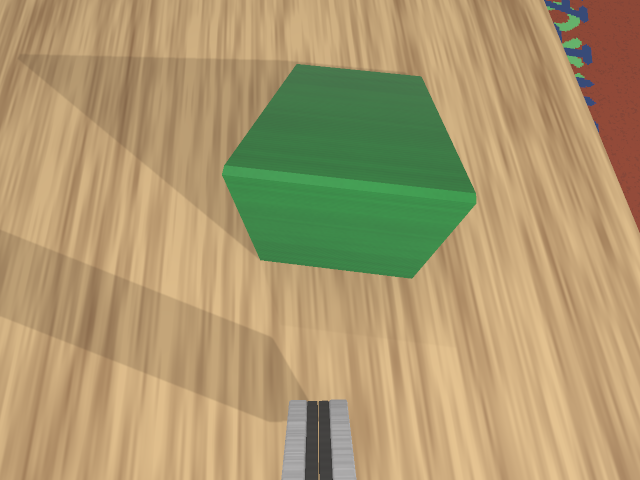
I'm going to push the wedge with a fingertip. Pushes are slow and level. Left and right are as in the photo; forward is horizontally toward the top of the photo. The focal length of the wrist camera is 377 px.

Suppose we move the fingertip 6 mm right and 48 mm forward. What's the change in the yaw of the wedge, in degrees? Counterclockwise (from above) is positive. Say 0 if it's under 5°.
0
